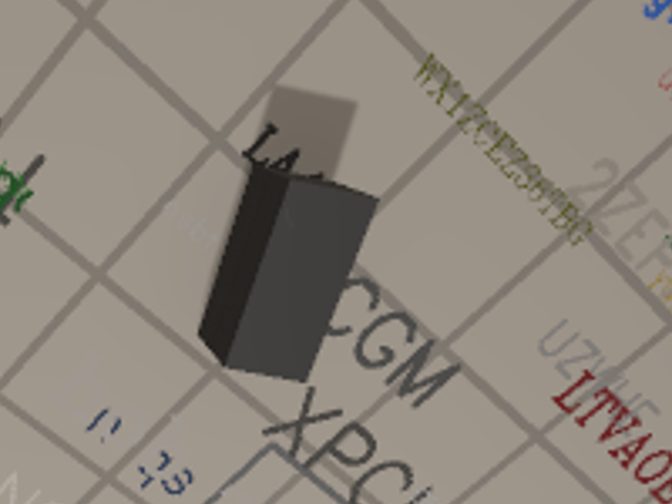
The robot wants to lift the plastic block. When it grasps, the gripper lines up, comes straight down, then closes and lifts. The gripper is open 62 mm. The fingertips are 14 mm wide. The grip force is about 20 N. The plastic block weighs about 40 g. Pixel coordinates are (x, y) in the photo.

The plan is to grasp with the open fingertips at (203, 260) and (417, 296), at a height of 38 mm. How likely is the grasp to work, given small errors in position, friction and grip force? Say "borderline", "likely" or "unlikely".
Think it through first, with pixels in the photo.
Way in: clear.
Between the pads: nothing. They close 7 mm short of it.
Answer: unlikely
